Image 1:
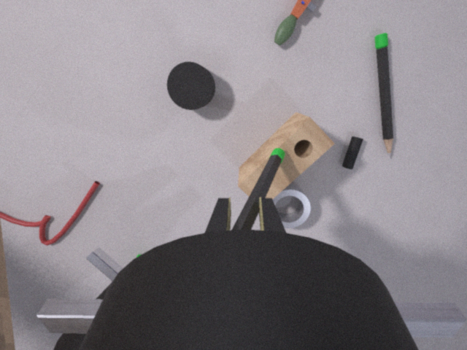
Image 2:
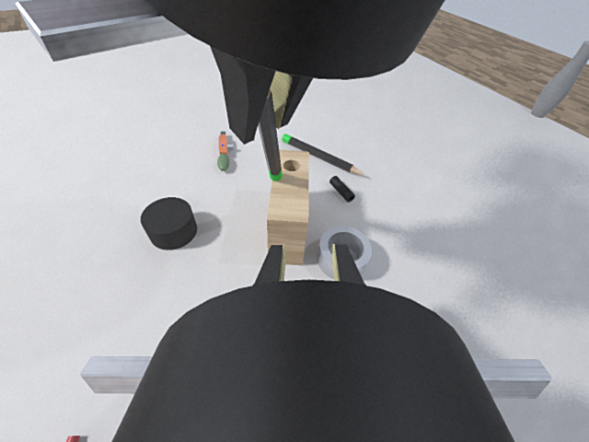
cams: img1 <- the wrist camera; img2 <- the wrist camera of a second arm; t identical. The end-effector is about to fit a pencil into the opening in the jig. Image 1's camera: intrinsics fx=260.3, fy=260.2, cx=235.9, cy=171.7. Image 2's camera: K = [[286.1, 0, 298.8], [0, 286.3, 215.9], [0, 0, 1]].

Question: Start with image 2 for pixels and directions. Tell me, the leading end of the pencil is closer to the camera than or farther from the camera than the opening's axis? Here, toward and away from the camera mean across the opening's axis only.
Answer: Closer

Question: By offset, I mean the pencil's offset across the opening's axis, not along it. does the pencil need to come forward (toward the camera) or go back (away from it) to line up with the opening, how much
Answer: back, 13 mm

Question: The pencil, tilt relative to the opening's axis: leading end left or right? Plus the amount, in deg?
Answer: 3.6 deg right

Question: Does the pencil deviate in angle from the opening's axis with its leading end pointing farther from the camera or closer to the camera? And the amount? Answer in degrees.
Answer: 24.2 deg farther

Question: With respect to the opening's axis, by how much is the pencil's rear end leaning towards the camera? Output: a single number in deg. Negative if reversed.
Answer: 24.2

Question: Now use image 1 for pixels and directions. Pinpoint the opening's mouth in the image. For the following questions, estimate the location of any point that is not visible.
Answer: (303, 148)

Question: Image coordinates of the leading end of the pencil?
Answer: (278, 153)

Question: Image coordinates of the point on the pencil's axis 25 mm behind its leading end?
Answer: (269, 172)

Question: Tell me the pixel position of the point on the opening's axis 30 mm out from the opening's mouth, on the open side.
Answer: (314, 159)

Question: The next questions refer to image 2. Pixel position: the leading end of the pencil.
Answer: (276, 175)

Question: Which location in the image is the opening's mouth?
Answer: (291, 165)

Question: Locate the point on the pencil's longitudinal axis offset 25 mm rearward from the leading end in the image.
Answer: (272, 158)

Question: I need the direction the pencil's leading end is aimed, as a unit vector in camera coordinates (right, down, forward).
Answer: [-0.01, 0.27, 0.96]

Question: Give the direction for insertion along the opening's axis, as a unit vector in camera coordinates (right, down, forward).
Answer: [-0.07, 0.64, 0.76]

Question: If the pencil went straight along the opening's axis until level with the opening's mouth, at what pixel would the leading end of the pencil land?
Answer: (275, 177)

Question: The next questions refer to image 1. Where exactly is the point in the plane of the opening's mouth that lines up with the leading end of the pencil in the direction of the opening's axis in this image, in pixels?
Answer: (278, 152)

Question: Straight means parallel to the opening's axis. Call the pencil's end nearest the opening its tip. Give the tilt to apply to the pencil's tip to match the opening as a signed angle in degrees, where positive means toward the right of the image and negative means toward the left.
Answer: -18.8°

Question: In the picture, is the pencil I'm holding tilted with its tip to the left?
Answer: No
